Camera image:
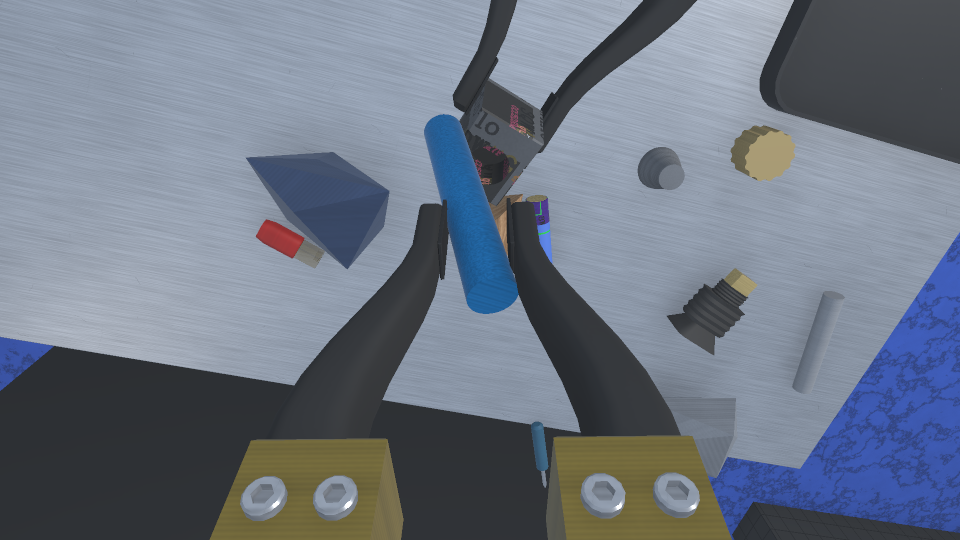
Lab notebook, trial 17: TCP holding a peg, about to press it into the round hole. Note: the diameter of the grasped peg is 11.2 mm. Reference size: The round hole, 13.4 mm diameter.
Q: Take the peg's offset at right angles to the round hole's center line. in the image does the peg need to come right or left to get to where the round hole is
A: right

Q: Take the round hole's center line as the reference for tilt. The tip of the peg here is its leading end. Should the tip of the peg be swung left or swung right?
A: It should be swung right.

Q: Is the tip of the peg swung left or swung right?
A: It's swung left.

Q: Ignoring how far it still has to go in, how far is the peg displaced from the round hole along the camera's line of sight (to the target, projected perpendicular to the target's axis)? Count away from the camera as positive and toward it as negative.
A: -9.8 mm

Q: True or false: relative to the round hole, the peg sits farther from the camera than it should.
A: False

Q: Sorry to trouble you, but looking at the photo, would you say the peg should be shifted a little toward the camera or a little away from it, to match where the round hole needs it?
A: away

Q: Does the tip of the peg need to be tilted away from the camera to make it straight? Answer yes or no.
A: yes
